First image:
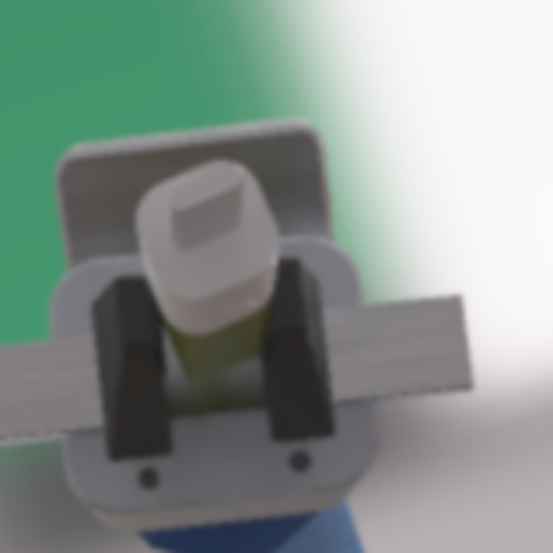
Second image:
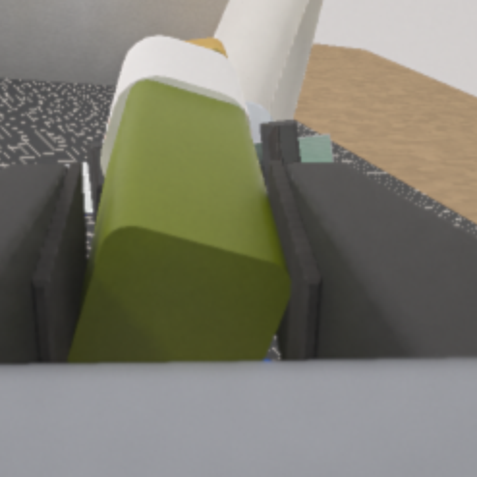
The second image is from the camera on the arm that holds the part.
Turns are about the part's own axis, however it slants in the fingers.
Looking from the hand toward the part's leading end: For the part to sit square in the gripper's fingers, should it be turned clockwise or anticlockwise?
Anticlockwise
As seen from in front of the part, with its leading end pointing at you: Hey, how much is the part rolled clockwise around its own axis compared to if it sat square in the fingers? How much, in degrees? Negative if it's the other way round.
-17
